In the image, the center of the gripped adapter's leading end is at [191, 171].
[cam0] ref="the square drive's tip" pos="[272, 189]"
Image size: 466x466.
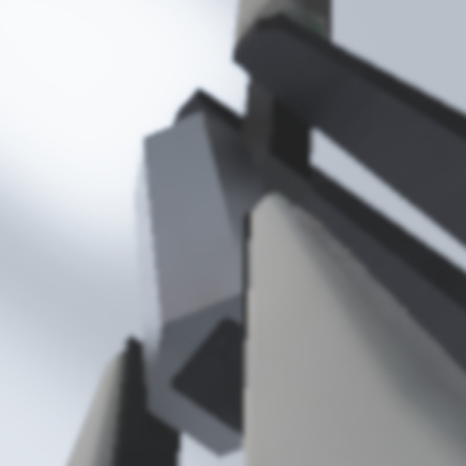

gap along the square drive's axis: 6.4 mm
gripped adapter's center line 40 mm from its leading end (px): [223, 326]
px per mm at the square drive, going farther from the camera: 8.1
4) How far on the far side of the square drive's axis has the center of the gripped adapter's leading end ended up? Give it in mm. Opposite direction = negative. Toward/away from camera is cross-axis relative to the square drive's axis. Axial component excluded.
-4.4
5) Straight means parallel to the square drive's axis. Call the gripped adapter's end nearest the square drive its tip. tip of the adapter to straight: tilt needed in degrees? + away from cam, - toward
-11°
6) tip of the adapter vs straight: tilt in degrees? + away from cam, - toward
+11°
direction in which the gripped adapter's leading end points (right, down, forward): [-0.08, -0.28, 0.96]
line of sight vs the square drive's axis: 28°
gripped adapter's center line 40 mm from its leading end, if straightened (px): [149, 409]
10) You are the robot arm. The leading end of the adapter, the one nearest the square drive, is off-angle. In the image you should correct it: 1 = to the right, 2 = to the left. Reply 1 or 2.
1
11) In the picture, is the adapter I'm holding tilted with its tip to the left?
Yes
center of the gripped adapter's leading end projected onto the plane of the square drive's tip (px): [196, 143]
